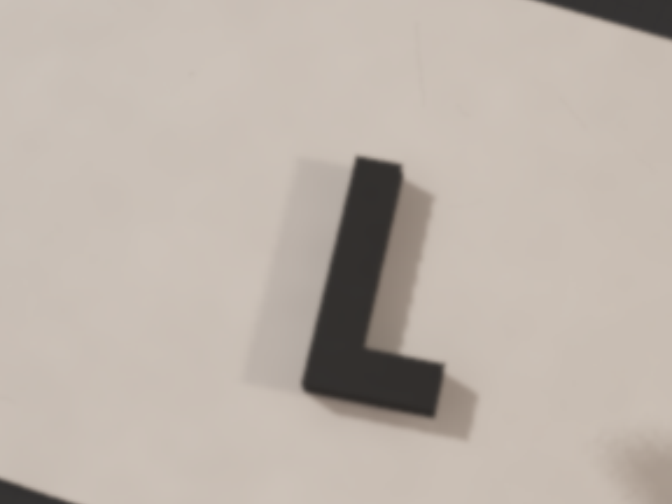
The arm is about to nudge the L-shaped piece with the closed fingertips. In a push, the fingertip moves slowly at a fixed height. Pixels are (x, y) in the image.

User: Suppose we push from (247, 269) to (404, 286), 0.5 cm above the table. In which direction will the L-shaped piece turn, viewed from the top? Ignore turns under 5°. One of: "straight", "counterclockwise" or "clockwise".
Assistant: clockwise
